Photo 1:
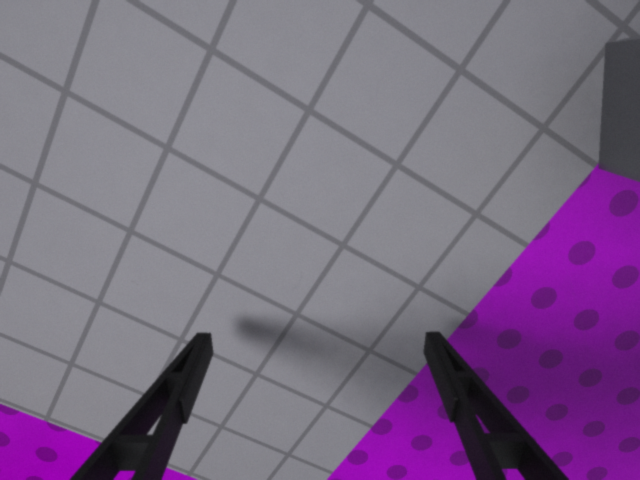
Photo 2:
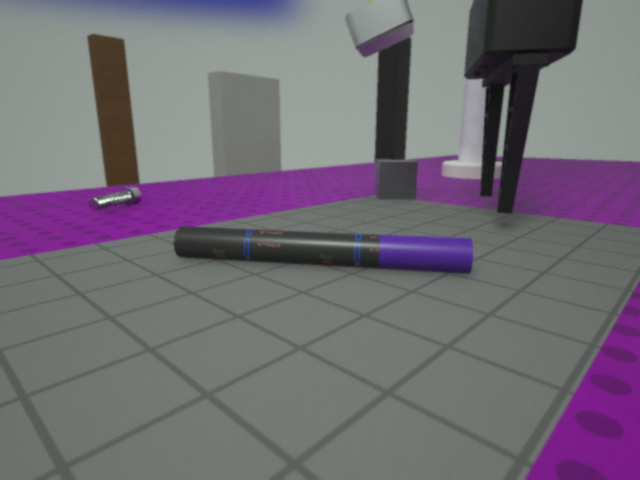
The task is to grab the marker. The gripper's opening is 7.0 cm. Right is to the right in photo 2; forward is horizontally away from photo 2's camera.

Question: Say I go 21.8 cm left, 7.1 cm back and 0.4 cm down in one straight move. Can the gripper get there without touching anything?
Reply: No.
